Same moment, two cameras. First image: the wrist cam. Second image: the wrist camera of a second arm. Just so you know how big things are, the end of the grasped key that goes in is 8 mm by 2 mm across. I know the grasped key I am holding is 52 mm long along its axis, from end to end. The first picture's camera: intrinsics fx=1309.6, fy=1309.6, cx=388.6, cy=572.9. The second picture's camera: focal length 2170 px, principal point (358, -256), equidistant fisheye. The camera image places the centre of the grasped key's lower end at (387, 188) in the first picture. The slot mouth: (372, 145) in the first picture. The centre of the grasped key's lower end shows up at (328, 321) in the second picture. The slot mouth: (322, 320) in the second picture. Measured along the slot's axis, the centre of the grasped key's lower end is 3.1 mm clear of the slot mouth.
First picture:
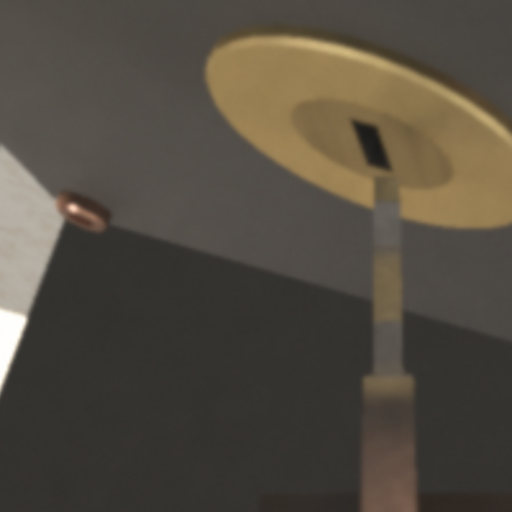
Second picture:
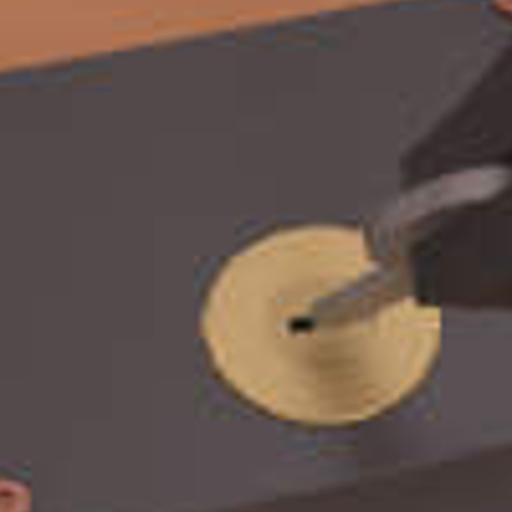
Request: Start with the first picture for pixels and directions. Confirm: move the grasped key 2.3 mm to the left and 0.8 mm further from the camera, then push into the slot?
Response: No. Tilt the grasped key's back end 14° to the left and 29° further from the camera, pivoting on its leading end. Twist it 5° anticlockwise, as seen from its back end. Then make that move, and slide it straight in.
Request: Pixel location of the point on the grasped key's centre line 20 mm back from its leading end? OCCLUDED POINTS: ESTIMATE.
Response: (388, 382)
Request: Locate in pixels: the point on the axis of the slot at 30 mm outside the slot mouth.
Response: (246, 490)
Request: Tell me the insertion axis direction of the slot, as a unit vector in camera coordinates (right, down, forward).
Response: [0.33, -0.94, 0.08]
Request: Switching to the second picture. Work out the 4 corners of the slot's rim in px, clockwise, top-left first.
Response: (286, 319), (353, 305), (359, 320), (291, 335)
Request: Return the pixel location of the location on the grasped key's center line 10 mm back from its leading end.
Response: (370, 298)
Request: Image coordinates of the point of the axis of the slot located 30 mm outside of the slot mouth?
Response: (325, 165)
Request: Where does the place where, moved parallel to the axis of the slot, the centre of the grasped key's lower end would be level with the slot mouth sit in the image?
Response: (328, 336)
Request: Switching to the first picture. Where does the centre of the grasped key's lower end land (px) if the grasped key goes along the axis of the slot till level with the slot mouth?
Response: (399, 153)
